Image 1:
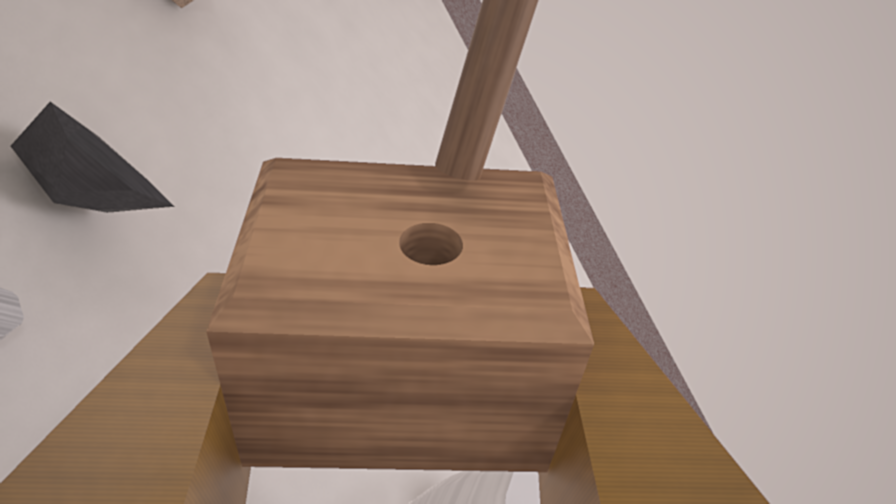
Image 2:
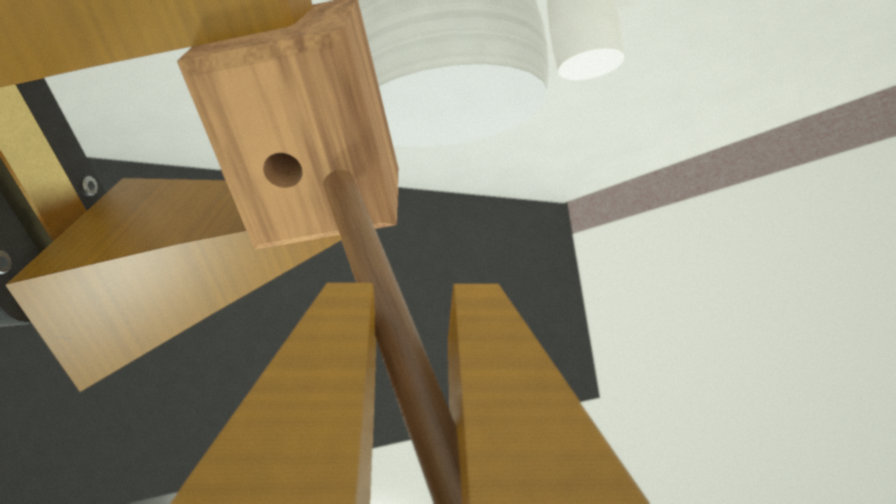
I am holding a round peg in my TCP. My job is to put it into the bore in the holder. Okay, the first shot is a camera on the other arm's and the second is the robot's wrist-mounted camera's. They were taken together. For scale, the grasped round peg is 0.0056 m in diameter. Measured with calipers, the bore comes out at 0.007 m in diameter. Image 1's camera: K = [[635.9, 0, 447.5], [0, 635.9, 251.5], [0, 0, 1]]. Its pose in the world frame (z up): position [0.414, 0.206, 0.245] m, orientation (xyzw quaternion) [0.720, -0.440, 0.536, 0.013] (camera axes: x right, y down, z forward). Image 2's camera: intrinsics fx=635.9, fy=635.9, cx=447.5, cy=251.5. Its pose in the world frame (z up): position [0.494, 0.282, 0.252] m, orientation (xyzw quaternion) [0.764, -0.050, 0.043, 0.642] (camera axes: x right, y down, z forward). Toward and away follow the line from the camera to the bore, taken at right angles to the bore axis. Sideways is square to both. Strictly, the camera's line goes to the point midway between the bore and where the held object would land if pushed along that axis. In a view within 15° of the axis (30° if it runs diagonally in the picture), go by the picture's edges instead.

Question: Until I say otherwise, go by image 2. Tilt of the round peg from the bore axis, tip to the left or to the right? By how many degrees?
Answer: Left, 19 degrees
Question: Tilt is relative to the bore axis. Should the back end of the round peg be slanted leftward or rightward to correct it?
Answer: It should be slanted leftward.
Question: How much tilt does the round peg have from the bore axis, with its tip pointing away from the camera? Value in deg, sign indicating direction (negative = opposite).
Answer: -3
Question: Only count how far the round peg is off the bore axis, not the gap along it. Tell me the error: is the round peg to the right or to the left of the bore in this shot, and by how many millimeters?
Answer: To the right, 9.8 millimeters
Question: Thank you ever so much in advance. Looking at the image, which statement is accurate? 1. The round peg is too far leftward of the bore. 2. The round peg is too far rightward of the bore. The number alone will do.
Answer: 2
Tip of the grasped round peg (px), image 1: (457, 170)
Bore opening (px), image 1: (431, 243)
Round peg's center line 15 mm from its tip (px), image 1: (497, 41)
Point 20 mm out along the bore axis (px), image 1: (445, 71)
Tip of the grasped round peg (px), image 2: (338, 183)
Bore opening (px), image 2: (282, 170)
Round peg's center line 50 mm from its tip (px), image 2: (427, 417)
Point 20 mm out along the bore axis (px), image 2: (260, 228)
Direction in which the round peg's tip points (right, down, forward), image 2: [-0.33, -0.64, 0.69]
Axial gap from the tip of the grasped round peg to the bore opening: 3.0 mm
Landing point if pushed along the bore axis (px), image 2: (340, 175)
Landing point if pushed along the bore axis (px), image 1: (455, 190)
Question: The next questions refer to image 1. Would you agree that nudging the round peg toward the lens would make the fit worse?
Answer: No
